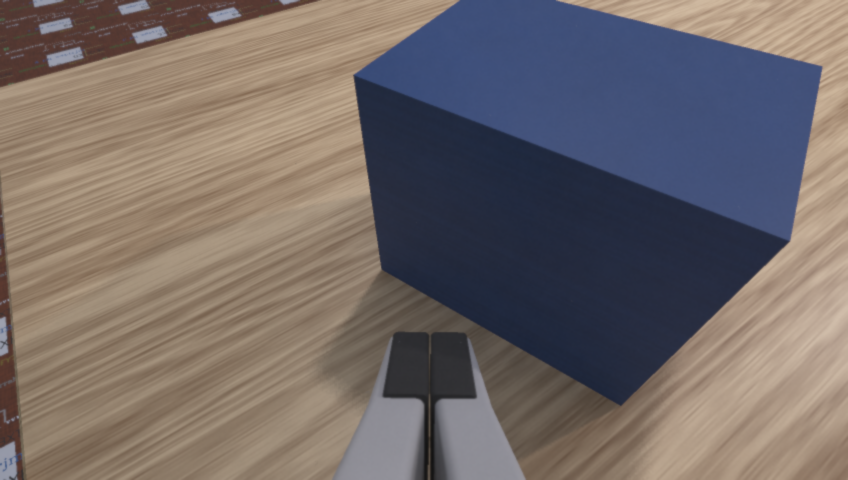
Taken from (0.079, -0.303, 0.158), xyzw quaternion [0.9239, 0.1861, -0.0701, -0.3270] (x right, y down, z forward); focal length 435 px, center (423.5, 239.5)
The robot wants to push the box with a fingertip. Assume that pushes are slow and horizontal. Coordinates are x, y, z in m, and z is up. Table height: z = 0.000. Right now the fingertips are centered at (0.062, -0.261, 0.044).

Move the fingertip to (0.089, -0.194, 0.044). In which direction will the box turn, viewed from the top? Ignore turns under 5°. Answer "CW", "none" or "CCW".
CCW
